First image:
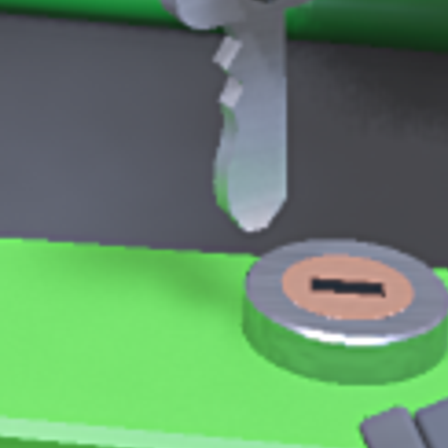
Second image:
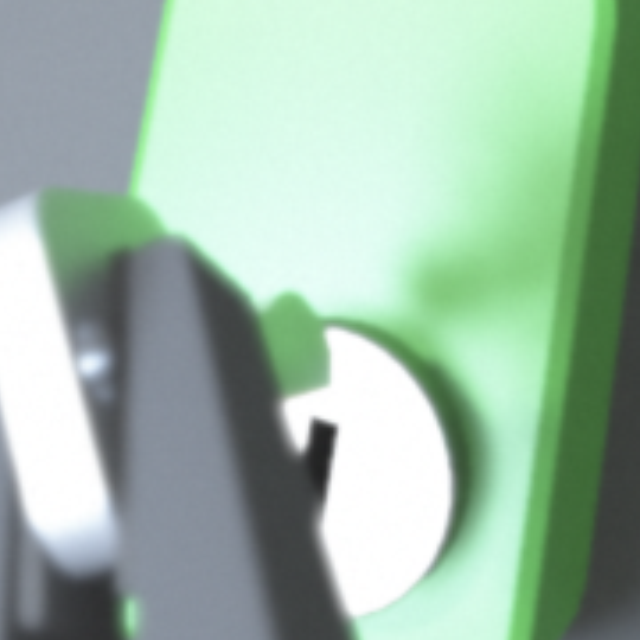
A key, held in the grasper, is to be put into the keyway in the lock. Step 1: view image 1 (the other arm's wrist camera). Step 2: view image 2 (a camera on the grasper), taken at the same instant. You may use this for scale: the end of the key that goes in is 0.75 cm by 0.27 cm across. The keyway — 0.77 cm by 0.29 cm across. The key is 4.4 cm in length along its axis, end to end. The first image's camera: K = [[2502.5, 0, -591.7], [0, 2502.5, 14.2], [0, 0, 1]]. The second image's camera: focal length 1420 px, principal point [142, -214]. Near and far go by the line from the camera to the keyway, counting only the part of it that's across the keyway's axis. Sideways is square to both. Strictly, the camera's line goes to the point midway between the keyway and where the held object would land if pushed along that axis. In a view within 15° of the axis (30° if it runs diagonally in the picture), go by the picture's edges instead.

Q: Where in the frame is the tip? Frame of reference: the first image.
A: [249, 224]
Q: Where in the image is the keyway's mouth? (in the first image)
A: [346, 287]
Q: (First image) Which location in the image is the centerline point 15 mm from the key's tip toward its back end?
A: [247, 101]
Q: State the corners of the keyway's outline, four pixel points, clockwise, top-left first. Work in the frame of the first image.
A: [309, 277], [384, 283], [384, 297], [309, 291]
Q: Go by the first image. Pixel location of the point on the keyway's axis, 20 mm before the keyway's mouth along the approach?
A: [359, 125]
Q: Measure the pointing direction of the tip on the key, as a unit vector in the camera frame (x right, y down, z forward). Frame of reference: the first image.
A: [0.15, 0.91, 0.39]
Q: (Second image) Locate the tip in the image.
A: [312, 340]
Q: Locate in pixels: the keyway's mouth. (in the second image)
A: [317, 467]
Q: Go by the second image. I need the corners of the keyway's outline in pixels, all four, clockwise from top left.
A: [308, 411], [343, 422], [326, 525], [291, 513]
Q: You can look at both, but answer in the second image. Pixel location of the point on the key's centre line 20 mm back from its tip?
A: [214, 353]
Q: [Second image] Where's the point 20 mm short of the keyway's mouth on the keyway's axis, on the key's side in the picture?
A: [217, 521]
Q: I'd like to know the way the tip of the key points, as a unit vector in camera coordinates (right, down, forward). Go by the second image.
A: [0.41, 0.30, 0.86]
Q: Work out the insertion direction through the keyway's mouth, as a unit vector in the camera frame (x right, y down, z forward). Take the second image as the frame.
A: [0.44, 0.24, 0.87]
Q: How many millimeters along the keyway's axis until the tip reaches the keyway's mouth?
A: 6.9 mm
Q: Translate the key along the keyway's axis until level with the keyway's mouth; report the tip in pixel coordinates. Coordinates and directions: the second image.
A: [341, 331]
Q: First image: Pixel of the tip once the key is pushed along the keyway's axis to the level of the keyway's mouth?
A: [246, 279]
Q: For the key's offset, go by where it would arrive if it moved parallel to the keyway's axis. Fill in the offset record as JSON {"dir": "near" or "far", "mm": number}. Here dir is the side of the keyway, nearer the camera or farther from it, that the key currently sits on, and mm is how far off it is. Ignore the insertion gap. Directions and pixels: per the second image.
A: {"dir": "near", "mm": 6.2}
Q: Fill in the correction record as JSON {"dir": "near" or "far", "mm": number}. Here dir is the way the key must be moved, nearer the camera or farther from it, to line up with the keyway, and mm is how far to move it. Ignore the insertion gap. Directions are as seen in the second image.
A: {"dir": "far", "mm": 6.2}
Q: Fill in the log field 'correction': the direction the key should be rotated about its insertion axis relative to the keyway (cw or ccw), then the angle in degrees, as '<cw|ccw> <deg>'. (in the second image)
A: cw 33
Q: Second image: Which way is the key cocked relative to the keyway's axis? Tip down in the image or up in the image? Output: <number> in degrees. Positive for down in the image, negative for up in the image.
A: 2
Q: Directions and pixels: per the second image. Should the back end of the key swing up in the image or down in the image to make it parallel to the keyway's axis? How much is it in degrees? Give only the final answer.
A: 2° down
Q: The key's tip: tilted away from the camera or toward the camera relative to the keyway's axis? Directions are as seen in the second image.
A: away
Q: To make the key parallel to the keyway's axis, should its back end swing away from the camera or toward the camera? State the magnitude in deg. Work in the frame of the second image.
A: 3° away
